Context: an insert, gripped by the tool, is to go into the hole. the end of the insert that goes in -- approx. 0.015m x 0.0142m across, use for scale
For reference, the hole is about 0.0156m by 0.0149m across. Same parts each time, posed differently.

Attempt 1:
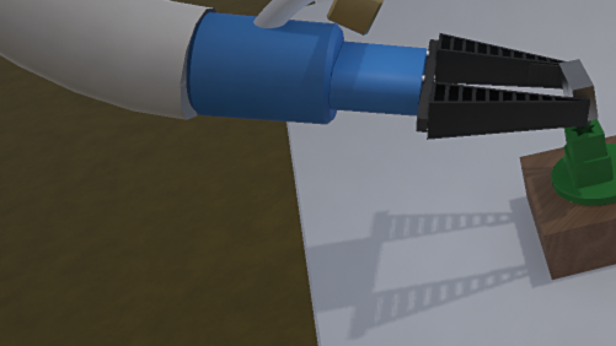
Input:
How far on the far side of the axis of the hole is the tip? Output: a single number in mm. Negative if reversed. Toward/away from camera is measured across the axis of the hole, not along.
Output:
-0.1

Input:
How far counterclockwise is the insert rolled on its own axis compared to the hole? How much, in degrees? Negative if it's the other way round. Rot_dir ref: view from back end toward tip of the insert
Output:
0.0

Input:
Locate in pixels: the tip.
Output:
(583, 127)

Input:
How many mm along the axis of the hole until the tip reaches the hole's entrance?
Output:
1.1 mm

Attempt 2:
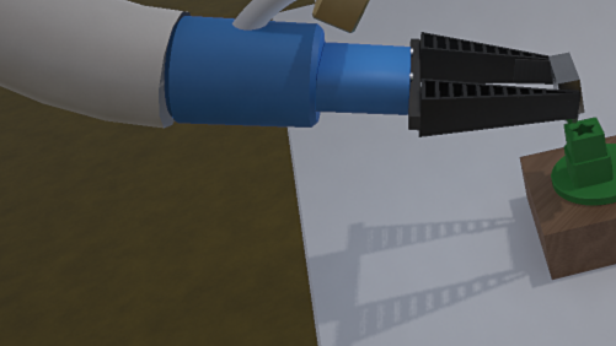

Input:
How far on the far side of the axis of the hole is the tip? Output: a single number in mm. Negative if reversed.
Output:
-1.2

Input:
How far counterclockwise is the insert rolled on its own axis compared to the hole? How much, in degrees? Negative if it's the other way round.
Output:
-3.0

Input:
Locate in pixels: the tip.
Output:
(571, 121)

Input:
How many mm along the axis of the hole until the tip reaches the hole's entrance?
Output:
7.2 mm

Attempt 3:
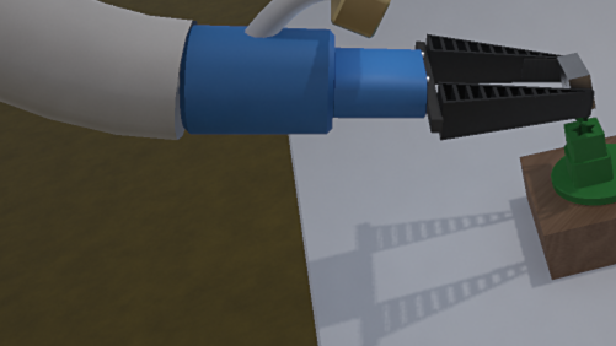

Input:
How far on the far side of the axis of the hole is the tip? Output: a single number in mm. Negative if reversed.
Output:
3.9

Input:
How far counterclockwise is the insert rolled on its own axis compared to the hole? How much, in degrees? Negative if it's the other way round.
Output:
-0.4

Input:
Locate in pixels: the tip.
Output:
(582, 120)

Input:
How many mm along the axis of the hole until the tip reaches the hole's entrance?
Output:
4.0 mm

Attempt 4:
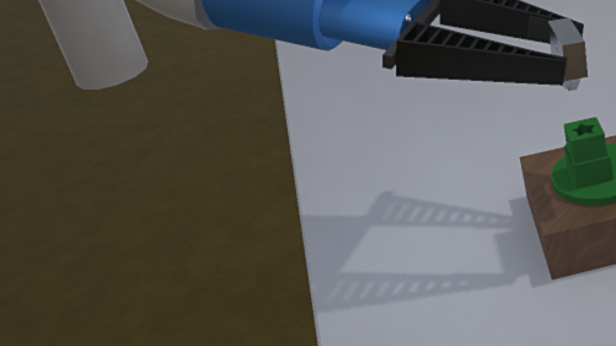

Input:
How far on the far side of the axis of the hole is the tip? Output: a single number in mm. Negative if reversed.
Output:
-5.4

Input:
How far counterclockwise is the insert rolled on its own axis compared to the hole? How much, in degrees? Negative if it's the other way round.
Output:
1.1

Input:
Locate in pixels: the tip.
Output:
(571, 88)

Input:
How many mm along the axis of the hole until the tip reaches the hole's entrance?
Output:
31.7 mm

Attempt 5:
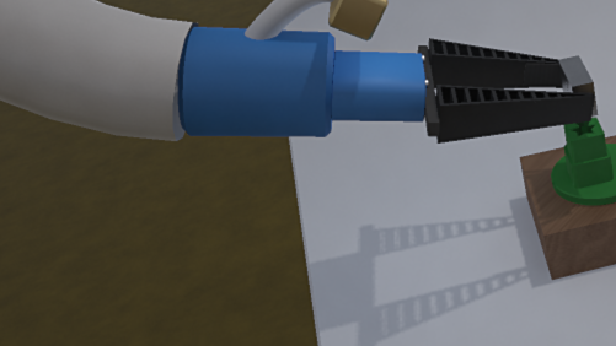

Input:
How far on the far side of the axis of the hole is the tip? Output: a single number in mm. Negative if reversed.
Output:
0.0

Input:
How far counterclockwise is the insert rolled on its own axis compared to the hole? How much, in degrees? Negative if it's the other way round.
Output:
0.0

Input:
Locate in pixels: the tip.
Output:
(583, 123)

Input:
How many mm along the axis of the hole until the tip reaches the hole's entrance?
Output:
3.5 mm

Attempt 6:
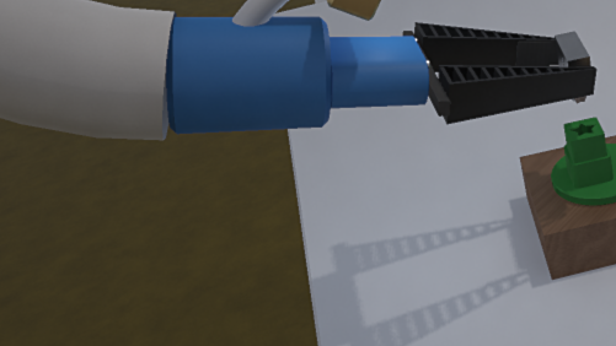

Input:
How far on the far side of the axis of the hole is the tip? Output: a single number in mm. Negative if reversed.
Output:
-0.1

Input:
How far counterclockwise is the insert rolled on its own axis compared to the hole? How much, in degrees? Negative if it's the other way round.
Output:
0.0

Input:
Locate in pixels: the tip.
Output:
(579, 100)

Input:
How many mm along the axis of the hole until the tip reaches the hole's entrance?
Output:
20.0 mm

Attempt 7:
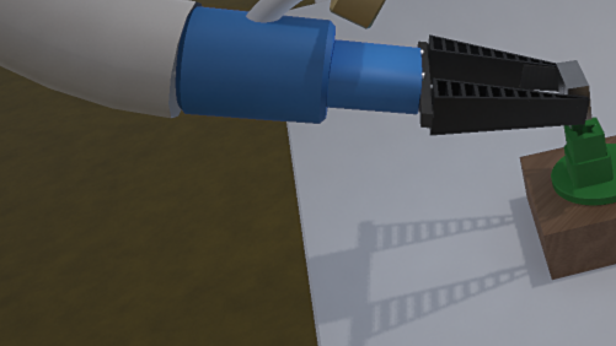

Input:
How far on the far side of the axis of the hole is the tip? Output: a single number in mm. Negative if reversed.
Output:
0.0

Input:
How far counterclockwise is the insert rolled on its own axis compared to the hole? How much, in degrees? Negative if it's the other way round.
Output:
-1.6

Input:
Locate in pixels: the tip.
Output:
(577, 128)

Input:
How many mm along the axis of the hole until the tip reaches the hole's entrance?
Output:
1.0 mm
